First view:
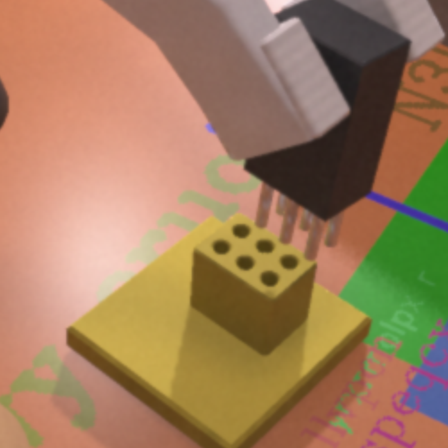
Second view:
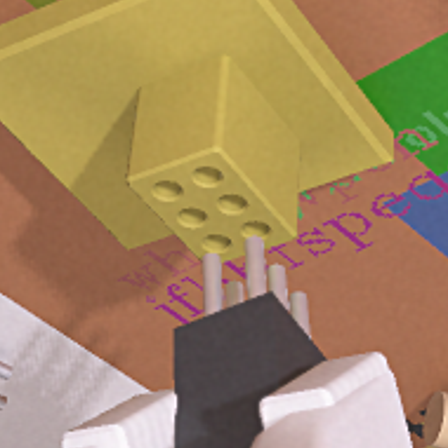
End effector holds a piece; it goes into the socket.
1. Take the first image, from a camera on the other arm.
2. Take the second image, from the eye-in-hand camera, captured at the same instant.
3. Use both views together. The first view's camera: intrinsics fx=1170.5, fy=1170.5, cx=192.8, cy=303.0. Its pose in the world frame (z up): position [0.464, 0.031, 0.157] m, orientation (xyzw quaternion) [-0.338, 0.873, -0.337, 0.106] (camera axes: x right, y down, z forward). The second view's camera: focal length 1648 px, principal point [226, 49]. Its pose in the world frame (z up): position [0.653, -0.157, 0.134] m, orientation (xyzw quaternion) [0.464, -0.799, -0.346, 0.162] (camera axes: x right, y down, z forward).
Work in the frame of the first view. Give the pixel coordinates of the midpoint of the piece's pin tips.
[295, 234]

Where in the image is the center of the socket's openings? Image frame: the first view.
[255, 254]

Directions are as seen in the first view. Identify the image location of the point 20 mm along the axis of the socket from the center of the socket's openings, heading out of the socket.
[266, 162]

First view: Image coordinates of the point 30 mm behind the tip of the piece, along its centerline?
[331, 69]

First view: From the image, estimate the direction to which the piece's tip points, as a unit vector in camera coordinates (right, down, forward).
[-0.11, 0.73, 0.67]

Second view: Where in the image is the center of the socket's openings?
[212, 211]

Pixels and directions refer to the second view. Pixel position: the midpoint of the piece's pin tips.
[255, 278]

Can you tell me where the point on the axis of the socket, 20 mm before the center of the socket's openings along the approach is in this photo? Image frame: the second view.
[198, 365]

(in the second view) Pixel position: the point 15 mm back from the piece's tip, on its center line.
[262, 391]

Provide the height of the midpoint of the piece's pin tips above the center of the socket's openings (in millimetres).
6.5 mm

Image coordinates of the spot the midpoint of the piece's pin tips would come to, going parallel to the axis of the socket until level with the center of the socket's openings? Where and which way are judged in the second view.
[257, 231]

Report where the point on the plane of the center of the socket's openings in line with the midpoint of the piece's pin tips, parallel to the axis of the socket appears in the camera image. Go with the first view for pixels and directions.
[291, 262]

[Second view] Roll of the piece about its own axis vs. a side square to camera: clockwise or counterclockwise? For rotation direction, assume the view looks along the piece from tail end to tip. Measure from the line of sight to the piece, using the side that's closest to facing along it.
counterclockwise

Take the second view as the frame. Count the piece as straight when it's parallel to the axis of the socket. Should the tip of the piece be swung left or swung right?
It should be swung right.

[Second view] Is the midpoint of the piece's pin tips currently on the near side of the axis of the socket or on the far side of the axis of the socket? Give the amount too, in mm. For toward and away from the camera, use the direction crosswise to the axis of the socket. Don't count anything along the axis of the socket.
far side, 2.9 mm

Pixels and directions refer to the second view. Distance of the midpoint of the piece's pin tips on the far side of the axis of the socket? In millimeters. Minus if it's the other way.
2.9

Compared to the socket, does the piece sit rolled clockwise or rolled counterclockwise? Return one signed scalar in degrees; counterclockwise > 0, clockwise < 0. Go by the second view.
-3

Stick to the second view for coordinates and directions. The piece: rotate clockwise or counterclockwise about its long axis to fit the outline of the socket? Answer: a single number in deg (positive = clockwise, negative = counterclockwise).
-3

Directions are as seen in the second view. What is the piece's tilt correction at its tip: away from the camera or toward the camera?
The tip needs 5° toward the camera.

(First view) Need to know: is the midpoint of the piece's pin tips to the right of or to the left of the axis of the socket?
right

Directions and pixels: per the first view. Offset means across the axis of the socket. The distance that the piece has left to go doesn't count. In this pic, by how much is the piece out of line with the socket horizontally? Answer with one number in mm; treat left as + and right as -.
-5.9 mm
